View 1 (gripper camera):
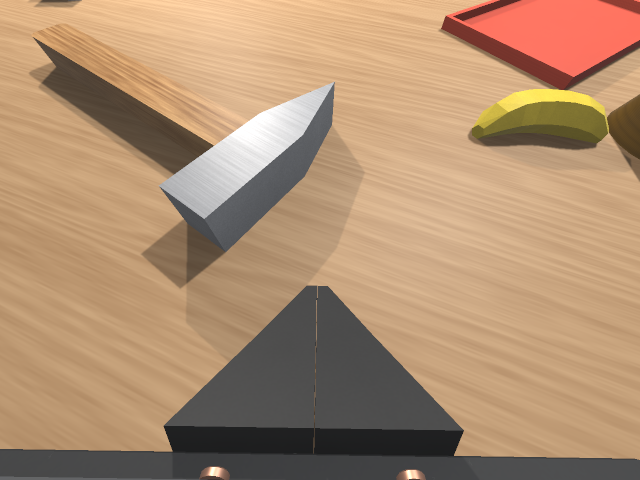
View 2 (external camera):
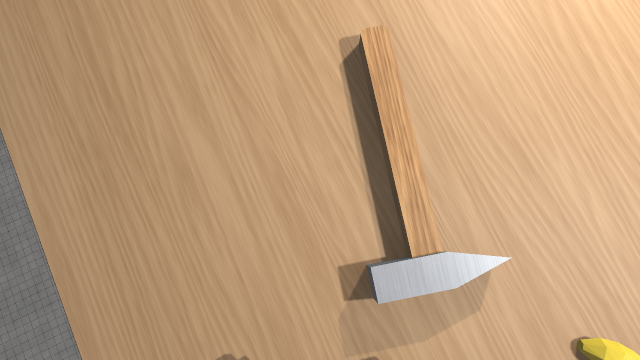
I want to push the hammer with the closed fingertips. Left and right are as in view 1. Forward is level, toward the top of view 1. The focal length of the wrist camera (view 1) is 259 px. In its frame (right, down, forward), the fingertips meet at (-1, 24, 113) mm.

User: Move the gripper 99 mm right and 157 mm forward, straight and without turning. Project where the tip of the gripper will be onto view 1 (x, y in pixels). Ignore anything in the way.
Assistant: (451, 91)

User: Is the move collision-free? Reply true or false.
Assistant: true
